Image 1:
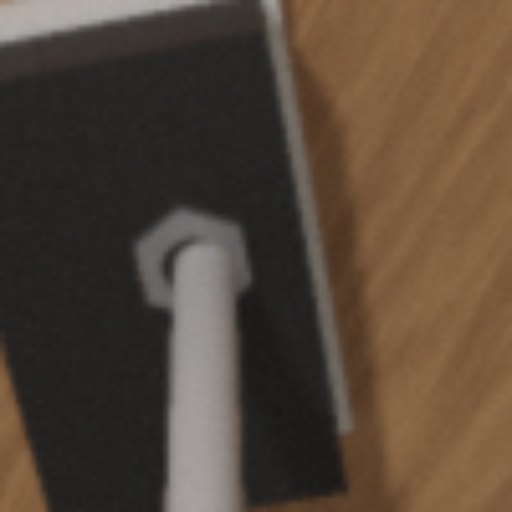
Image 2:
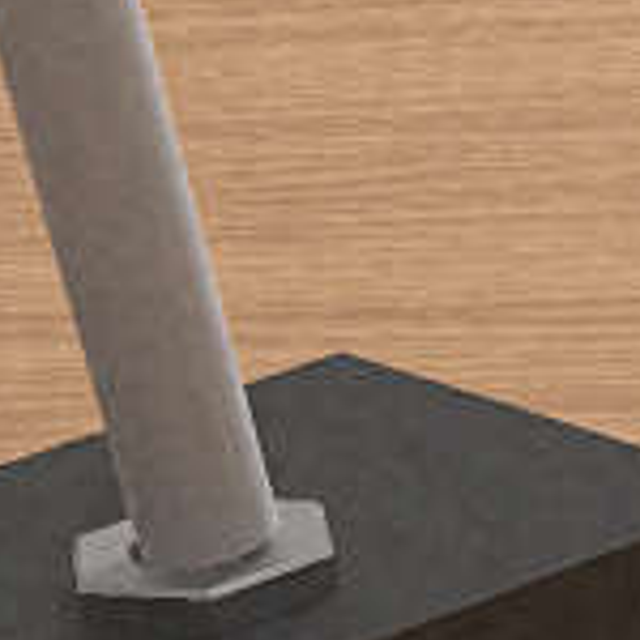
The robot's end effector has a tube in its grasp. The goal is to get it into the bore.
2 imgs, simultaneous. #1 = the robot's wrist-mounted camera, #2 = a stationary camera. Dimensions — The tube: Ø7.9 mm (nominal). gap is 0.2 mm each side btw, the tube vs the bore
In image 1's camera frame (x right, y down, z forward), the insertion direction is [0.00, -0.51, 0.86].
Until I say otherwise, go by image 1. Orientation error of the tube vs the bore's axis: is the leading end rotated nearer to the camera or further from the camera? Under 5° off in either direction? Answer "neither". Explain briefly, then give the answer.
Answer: If it were straight, the tube would be seen about 23° from end-on
It's seen about 30° from end-on
Its rear end leans 30 - 23 = 7° further from the camera, so its leading end points nearer to the camera
Answer: Nearer

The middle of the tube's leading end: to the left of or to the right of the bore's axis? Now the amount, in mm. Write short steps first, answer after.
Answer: Leading end at x=204, y=268, bore at x=193, y=267
Gap along the axis ≈ 0.6 mm
Pushed straight in, it lands at x=204, y=267
Its miss has a component of 11.3 px to the right
Scale that way ≈ 7.58 px/mm
Offset = 11.3 / 7.58 = 1.5 mm
Answer: 1.5 mm right

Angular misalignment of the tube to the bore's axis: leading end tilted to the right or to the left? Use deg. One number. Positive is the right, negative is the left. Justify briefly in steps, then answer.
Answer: Leading end at x=204, y=268
50 mm back along its center line: x=204, y=507
If it were straight, that would be at x=204, y=463
The difference has a component of 0.2 px to the right
At about 9.65 px/mm, that's 0.2 / 9.65 = 0.0 mm
Its rear end leans asin(0.0 / 50) = 0° that way
Answer: 0

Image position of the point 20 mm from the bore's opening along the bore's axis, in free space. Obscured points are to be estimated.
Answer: x=192, y=333

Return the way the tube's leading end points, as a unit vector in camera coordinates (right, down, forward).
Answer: [0.00, -0.60, 0.80]

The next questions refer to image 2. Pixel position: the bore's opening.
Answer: x=201, y=541

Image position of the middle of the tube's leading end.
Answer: x=210, y=538

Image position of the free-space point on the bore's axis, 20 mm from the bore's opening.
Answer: x=144, y=190

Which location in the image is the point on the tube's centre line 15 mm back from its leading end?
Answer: x=139, y=285

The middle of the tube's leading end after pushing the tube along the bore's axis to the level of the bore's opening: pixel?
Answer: x=211, y=548

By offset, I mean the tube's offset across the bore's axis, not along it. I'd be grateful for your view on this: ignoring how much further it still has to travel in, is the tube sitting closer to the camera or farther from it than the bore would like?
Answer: closer

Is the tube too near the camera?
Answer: Yes
